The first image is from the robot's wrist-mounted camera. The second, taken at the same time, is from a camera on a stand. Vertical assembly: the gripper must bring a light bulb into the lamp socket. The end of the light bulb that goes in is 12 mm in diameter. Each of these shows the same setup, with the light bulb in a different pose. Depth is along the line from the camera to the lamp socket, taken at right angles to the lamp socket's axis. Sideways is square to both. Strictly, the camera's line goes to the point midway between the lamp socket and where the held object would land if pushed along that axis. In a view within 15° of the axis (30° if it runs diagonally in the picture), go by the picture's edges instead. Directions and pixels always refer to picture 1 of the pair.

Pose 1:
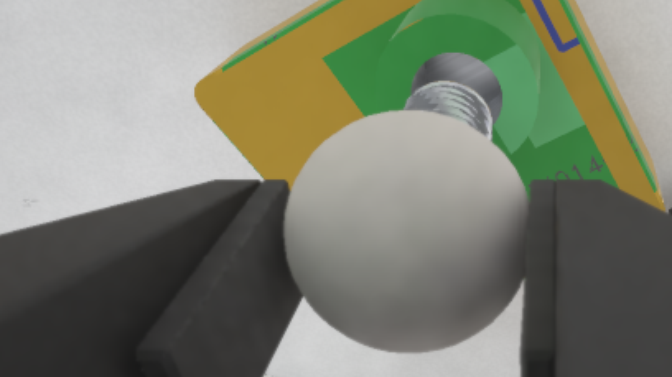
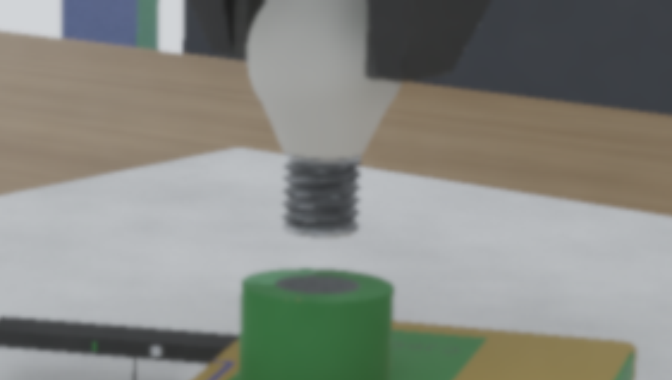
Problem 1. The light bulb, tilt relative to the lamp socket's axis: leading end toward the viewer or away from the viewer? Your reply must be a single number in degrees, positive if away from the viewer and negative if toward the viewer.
0.0

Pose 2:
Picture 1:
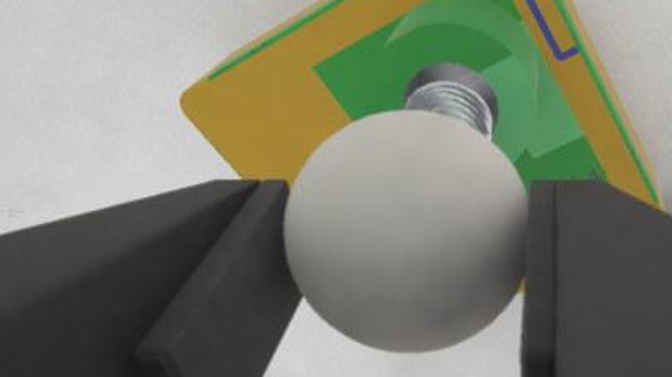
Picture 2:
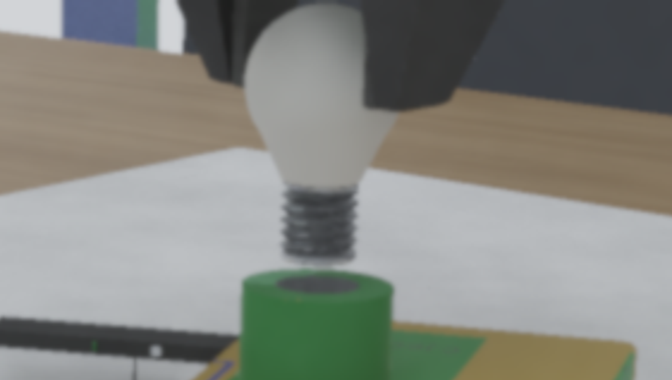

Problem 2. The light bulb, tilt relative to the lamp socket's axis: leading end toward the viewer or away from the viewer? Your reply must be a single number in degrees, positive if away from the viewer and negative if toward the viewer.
0.0

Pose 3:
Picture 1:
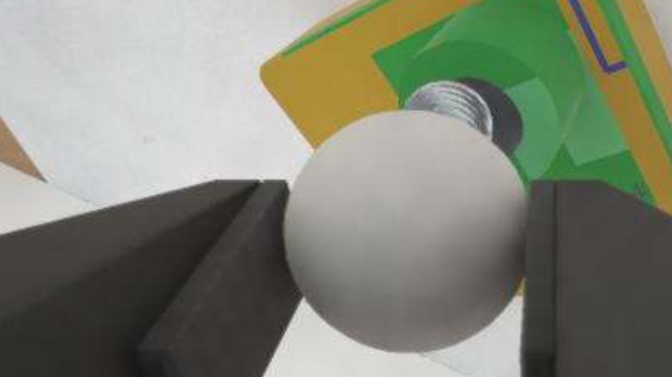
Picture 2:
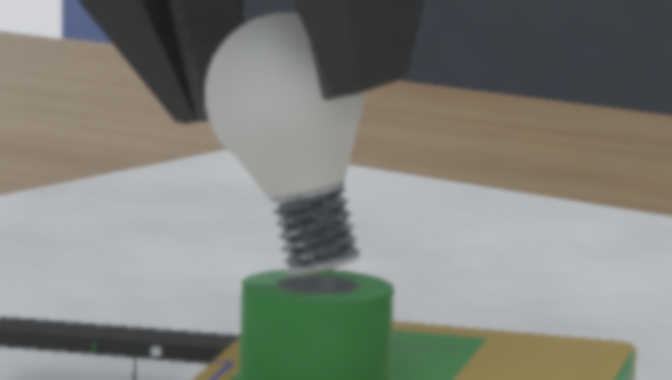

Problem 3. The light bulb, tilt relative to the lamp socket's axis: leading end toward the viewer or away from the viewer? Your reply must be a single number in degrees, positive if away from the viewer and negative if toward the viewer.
13.7
